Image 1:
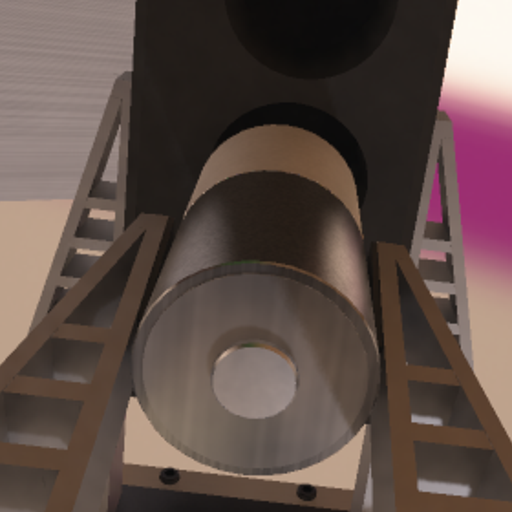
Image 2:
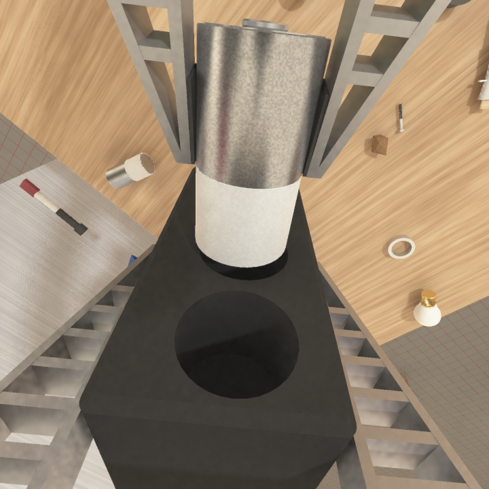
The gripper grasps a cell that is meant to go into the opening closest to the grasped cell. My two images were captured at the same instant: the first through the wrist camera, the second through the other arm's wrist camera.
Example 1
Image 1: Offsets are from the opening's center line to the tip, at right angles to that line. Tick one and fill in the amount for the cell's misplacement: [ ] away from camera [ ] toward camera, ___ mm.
Away from camera, 2 mm
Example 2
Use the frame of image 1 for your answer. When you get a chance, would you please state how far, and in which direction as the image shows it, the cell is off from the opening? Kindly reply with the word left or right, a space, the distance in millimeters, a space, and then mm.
left 1 mm
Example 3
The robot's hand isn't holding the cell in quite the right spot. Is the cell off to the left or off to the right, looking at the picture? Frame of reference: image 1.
It's off to the left.
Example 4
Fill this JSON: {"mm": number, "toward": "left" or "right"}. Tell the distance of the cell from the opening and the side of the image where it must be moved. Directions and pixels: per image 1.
{"mm": 1, "toward": "right"}
